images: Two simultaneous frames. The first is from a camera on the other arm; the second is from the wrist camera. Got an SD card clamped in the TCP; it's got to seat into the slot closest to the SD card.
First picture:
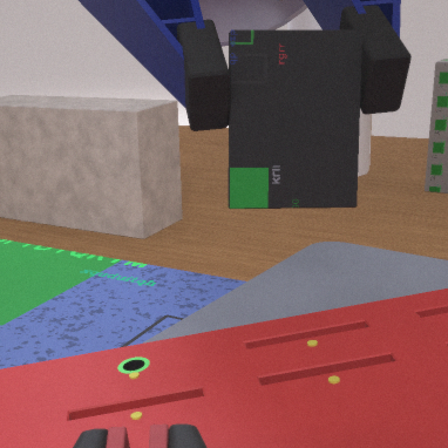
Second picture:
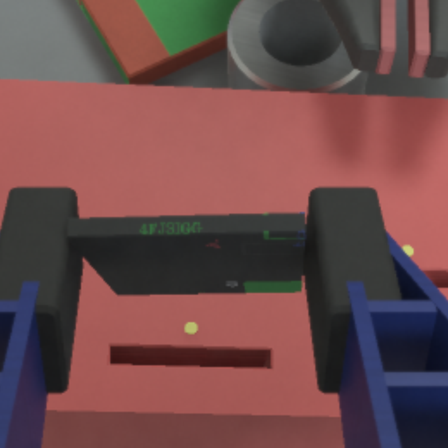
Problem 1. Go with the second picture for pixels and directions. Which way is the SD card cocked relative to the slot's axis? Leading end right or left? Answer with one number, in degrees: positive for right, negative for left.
7
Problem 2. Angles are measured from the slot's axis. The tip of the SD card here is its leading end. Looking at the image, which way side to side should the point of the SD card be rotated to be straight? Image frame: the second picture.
Left
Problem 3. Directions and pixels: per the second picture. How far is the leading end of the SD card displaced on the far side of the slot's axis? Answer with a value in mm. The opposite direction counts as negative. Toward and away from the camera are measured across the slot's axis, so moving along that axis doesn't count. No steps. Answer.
0.3
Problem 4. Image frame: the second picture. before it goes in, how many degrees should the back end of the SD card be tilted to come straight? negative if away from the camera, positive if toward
-14°
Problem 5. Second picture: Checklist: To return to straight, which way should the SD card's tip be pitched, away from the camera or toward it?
The tip should be pitched 14° toward the camera.
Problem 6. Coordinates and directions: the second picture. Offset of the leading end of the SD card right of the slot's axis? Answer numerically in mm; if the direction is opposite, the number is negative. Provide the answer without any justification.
0.3
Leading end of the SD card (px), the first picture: (292, 208)
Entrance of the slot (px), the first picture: (306, 334)
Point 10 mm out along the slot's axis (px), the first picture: (302, 289)
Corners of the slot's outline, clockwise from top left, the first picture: (244, 341), (364, 320), (369, 326), (247, 348)
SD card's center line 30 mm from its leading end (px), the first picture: (295, 42)
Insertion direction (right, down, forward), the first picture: [0.16, 0.92, 0.37]
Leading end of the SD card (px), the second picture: (208, 286)
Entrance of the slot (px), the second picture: (191, 356)
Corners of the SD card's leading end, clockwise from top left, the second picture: (117, 280), (301, 276), (301, 292), (117, 295)
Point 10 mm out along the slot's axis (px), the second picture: (196, 333)
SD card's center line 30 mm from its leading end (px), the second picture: (186, 229)
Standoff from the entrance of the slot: 26.9 mm
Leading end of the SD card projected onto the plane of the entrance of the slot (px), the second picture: (193, 355)
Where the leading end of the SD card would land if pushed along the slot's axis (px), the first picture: (305, 334)
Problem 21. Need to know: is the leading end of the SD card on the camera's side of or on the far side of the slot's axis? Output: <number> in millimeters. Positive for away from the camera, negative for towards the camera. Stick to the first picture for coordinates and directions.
-0.3
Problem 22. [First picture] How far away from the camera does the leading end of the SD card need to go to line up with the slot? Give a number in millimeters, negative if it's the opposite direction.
0.3
